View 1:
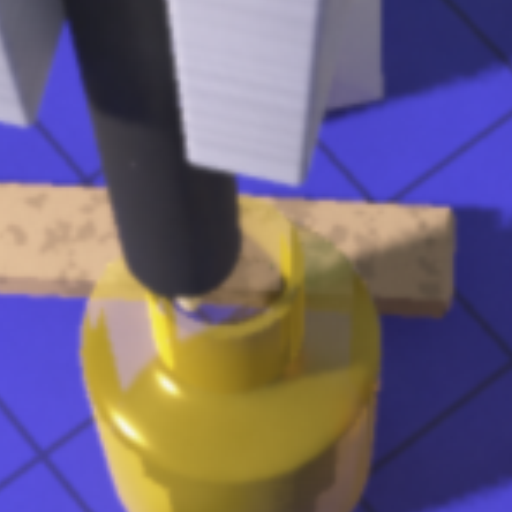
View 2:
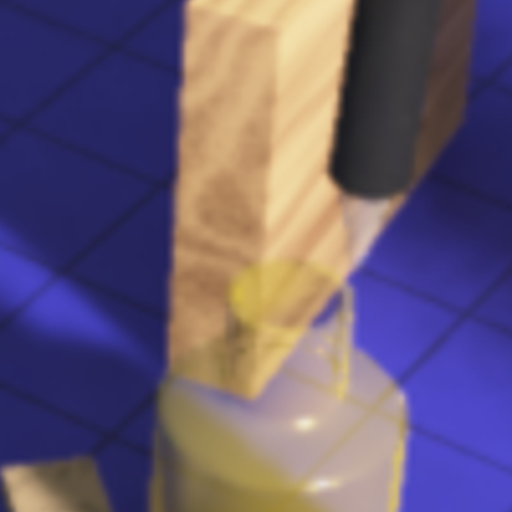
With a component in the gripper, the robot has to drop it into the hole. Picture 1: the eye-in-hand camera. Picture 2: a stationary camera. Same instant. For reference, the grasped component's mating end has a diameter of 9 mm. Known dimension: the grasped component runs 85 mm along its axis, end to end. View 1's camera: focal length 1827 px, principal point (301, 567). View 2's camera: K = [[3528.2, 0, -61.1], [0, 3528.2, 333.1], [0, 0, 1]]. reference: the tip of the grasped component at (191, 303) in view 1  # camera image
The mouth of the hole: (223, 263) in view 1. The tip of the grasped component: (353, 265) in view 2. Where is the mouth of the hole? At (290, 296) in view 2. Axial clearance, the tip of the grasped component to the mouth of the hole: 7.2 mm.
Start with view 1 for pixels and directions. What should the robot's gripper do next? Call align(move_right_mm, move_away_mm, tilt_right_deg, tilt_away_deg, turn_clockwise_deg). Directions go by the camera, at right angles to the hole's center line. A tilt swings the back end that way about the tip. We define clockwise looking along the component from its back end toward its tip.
align(4.5, 8.3, 0, 3, 0)
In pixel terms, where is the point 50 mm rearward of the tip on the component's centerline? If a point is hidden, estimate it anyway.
(158, 97)
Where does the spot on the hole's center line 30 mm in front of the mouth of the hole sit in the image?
(212, 137)
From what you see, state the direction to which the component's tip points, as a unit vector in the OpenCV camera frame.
[0.00, 0.24, 0.97]
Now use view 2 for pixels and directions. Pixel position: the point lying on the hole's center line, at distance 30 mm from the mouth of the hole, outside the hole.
(303, 143)
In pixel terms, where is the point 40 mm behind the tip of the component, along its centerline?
(388, 53)
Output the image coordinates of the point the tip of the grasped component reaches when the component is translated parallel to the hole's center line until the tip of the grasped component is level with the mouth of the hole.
(350, 300)
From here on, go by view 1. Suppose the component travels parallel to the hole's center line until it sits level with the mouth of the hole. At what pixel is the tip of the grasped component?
(194, 329)
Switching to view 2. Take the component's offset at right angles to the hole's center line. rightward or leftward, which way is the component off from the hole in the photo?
rightward
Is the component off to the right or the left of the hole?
It's off to the right.
